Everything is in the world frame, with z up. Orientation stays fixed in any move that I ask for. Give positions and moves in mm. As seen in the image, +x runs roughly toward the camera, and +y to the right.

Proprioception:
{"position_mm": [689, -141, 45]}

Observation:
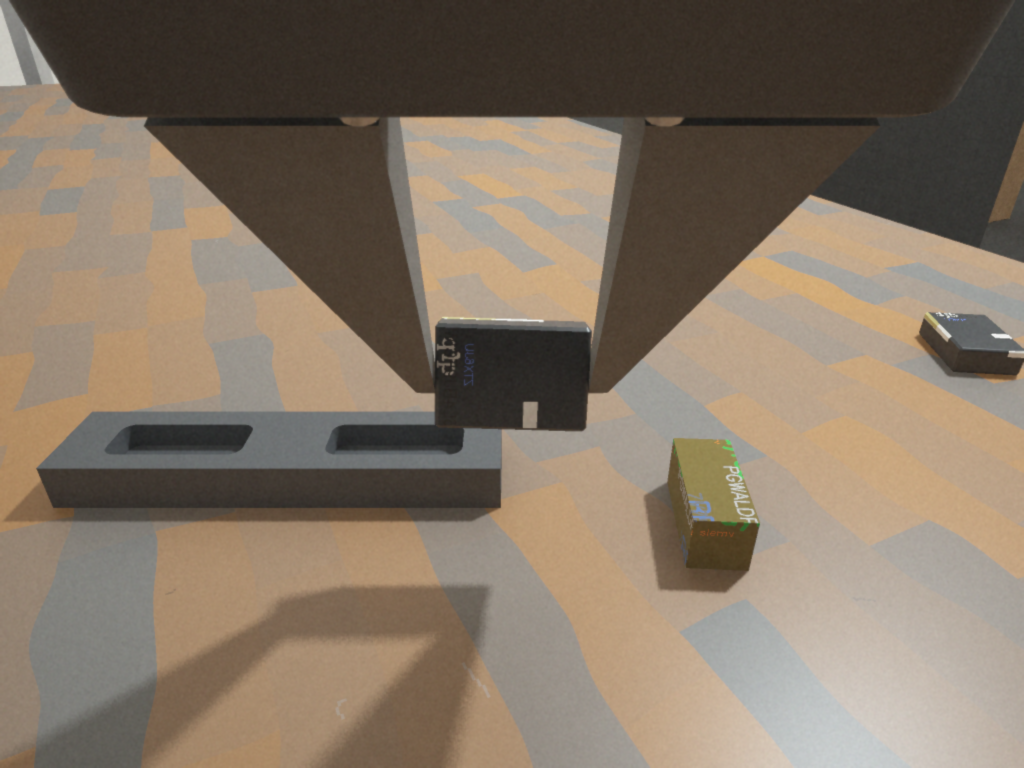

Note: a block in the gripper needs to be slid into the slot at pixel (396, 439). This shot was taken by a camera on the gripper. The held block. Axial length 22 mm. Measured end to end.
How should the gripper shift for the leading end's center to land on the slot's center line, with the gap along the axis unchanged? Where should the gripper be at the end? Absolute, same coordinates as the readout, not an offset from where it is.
[660, -172, 45]
